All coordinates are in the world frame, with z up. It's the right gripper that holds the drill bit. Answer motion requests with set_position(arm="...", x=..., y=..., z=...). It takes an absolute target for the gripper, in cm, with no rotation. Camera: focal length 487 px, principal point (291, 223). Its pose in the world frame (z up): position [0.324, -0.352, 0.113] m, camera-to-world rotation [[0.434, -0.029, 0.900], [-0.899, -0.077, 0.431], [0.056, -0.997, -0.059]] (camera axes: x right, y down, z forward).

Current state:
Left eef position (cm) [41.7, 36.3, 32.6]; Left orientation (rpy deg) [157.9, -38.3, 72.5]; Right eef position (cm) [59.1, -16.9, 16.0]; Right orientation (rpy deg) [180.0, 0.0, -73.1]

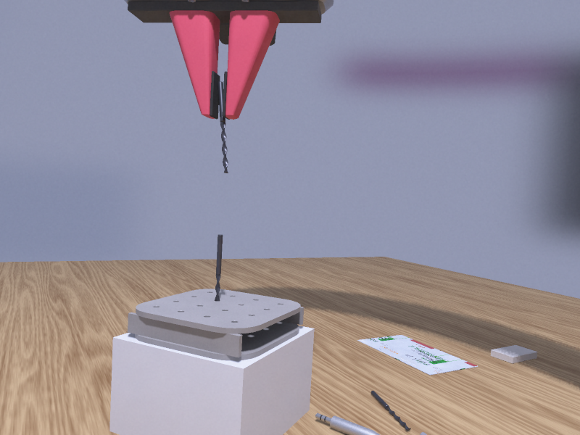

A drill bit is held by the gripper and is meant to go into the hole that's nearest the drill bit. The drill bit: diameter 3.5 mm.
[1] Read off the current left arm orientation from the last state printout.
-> [157.9, -38.3, 72.5]
